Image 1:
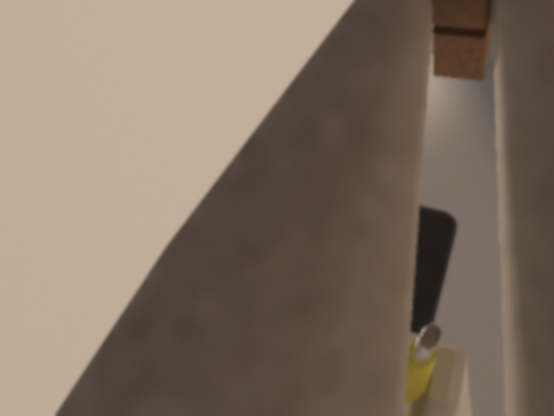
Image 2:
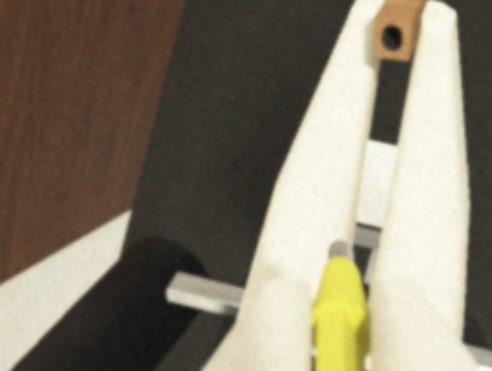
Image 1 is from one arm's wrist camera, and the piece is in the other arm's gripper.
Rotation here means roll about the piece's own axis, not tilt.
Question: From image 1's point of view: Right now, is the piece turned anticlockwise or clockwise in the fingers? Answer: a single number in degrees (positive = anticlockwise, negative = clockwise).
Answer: -22

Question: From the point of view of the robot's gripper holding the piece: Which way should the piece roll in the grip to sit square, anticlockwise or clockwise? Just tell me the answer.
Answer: clockwise
